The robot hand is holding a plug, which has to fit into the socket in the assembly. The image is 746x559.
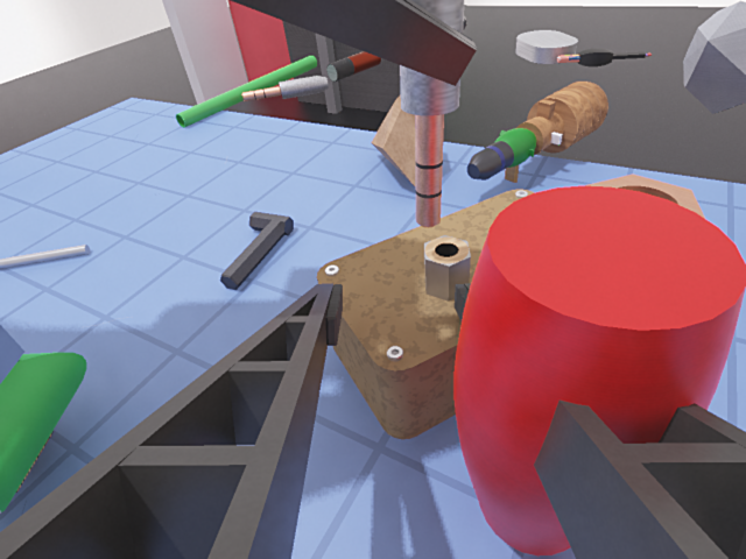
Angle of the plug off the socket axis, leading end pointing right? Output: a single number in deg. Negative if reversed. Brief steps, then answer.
Leading end at [428, 223]
30 mm back along its center line: [429, 105]
If it were straight, that would be at [426, 107]
The difference has a component of 3.6 px right
At about 4.67 px/mm, that's 3.6 / 4.67 = 0.8 mm
Its back end leans asin(0.8 / 30) = 2° that way, so its leading end points left
Answer: -2
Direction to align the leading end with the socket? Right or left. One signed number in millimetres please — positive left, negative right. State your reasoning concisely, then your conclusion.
Leading end at [428, 223], socket at [446, 249]
Gap along the axis ≈ 9.9 mm
Pushed straight in, it lands at [428, 253]
Its miss has a component of 18.0 px left
Scale that way ≈ 3.7 px/mm
Offset = 18.0 / 3.7 = 4.9 mm
Answer: -4.9
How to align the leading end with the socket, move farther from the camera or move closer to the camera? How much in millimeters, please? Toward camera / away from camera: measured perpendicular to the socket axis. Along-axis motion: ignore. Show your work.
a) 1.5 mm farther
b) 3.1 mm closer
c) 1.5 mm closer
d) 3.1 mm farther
Leading end at [428, 223], socket at [446, 249]
Gap along the axis ≈ 9.9 mm
Pushed straight in, it lands at [428, 253]
Its miss has a component of 3.4 px closer to the camera
Scale that way ≈ 2.25 px/mm
Offset = 3.4 / 2.25 = 1.5 mm
Answer: a
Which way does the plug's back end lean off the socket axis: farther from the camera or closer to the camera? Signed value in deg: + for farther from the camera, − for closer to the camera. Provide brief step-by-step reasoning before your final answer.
If it were straight, the plug would be seen about 56° from end-on
It's seen about 58° from end-on
Its back end leans 58 - 56 = 2° farther from the camera, so its leading end points closer to the camera
Answer: +2
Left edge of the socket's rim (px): [434, 250]
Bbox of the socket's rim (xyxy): [434, 242, 458, 257]
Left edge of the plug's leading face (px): [419, 223]
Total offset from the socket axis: 5.1 mm
